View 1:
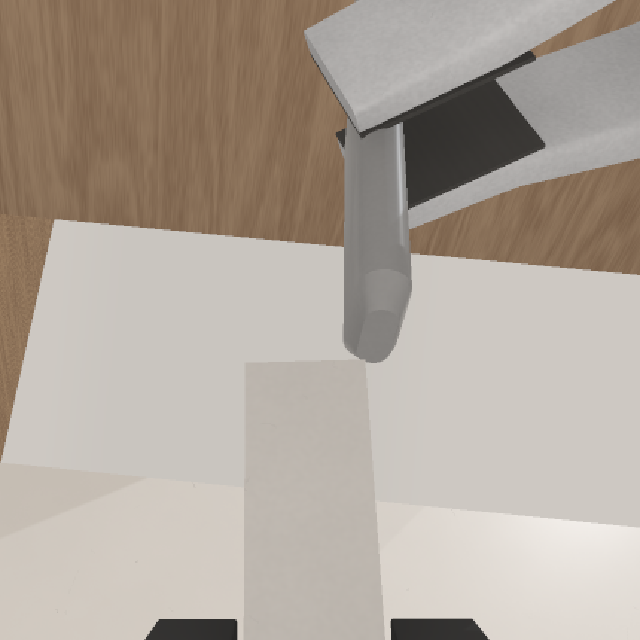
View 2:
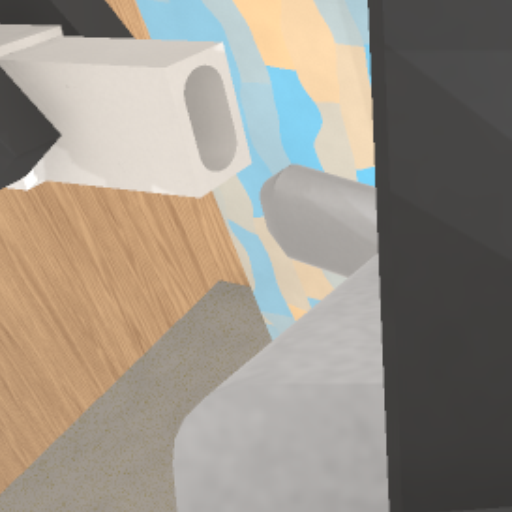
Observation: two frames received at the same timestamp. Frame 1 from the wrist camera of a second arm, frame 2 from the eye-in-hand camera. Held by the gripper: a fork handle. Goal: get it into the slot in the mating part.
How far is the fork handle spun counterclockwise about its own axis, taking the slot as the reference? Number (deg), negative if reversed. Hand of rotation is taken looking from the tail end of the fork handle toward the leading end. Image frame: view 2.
9

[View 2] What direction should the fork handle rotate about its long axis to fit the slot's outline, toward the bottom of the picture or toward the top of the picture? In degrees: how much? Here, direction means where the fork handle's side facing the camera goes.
9° up

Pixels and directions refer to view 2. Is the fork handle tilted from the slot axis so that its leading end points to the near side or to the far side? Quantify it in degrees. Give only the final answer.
2° to the near side

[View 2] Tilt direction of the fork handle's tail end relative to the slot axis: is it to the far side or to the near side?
far side

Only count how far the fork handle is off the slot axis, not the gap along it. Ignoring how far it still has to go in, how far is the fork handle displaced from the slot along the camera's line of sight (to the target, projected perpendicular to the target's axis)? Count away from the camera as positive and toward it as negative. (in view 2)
-4 mm

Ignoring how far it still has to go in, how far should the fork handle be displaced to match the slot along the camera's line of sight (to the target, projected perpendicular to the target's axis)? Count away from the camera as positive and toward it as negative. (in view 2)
+4 mm

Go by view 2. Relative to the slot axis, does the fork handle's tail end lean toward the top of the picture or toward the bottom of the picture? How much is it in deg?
10° down

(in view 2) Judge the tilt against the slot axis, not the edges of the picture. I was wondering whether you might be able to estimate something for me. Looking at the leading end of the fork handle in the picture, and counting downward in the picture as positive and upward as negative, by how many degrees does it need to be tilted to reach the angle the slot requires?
+10°

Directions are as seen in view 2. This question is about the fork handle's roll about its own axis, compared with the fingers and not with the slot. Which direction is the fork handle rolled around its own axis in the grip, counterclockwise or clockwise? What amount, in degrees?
22° counterclockwise
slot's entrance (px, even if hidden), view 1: (306, 414)
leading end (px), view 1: (377, 337)
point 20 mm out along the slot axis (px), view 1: (302, 279)
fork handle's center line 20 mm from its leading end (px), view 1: (375, 237)
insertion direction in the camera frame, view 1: [-0.04, 0.81, -0.59]
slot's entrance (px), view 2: (211, 119)
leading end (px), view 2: (273, 205)
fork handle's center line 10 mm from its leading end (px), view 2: (328, 222)
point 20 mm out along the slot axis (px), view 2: (314, 126)
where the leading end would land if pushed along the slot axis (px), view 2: (183, 195)
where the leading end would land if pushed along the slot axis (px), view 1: (386, 451)

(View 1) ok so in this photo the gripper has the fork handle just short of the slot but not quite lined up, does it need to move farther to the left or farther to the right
farther to the left

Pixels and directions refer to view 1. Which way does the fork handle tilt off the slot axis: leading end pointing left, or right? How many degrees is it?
3° left

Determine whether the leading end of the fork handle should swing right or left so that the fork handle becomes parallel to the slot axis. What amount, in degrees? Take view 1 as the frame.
3° right
